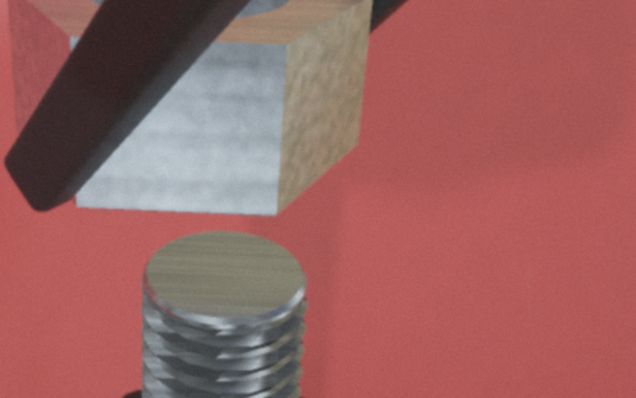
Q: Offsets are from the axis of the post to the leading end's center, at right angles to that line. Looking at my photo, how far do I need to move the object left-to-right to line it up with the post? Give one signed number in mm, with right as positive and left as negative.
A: +3.8 mm
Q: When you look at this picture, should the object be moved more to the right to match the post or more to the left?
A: right
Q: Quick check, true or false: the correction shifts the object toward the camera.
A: False
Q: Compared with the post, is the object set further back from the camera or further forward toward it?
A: Further forward
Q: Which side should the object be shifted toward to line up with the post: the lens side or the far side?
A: the far side
